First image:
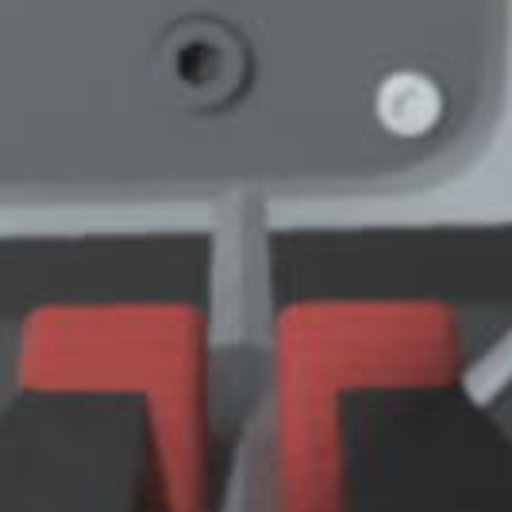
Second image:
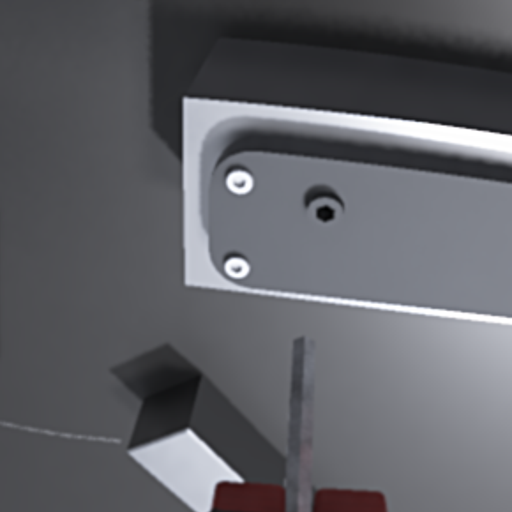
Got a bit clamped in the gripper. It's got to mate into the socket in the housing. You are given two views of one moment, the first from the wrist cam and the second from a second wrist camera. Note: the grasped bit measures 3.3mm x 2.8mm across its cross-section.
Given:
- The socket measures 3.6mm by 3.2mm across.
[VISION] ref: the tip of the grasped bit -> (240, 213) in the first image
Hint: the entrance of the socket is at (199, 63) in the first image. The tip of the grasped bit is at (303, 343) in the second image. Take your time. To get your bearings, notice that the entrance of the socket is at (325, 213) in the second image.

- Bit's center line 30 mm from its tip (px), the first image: (242, 442)
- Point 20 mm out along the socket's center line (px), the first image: (213, 146)
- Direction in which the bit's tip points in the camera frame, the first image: [-0.02, -0.15, 0.99]
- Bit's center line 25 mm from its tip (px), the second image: (297, 500)
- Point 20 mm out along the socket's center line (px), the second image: (317, 286)
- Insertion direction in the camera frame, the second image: [0.09, -0.62, 0.78]
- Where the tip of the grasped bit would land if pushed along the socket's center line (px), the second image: (320, 212)
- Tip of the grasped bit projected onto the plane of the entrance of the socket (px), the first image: (212, 65)
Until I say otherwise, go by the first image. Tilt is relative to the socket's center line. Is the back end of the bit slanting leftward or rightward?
It slants leftward.
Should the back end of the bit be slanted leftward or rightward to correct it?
It should be slanted rightward.
